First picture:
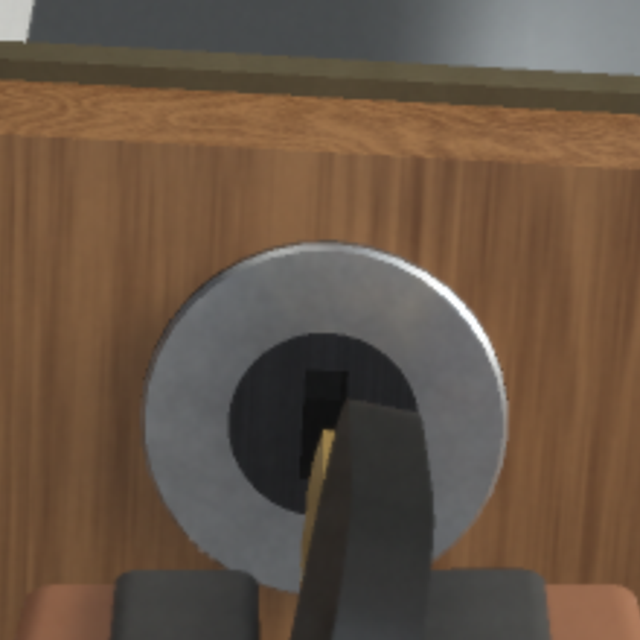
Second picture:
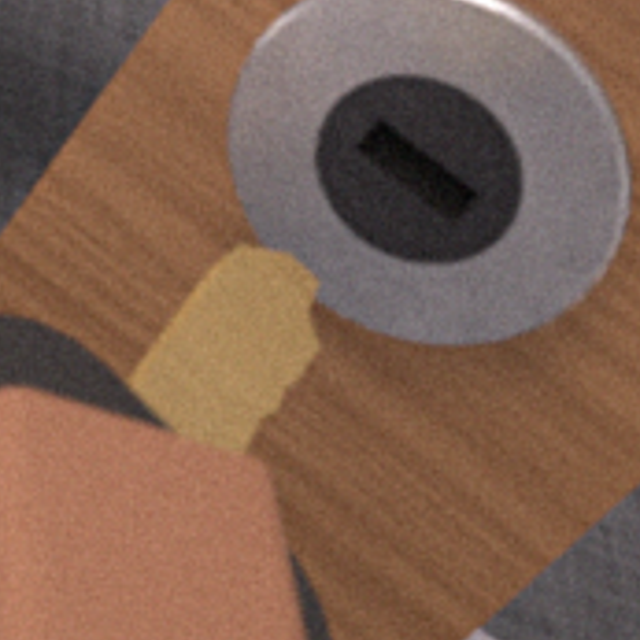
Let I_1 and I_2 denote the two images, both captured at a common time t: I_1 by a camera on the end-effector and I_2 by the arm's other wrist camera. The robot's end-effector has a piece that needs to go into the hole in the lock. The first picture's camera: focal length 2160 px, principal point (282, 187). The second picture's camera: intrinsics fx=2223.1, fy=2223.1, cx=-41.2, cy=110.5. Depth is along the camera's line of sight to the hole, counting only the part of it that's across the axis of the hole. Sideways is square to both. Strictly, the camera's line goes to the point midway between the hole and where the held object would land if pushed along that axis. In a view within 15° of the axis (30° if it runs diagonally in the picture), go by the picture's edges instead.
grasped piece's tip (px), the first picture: (332, 477)
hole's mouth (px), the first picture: (323, 425)
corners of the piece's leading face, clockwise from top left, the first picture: (314, 455), (357, 463), (349, 498), (307, 490)
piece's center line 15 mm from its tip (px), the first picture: (333, 566)
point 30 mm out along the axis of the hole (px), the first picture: (323, 585)
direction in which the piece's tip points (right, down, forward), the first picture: [0.02, -0.20, 0.98]
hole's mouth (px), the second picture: (417, 171)
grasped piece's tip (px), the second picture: (290, 280)
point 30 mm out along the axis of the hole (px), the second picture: (263, 414)
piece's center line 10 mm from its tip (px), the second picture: (231, 368)
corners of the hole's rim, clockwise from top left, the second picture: (380, 116), (482, 195), (454, 225), (353, 147)
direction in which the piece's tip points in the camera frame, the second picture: [0.44, -0.42, 0.79]
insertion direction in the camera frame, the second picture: [0.44, -0.42, 0.79]
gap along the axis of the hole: 19.1 mm
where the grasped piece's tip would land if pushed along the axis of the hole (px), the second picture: (385, 139)
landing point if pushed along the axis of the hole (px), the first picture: (331, 387)
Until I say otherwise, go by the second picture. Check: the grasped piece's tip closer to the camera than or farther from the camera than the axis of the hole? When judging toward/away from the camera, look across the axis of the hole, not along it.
closer
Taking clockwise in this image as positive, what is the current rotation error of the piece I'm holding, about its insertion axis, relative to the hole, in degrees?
+8°
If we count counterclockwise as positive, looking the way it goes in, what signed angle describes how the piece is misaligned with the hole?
-8°
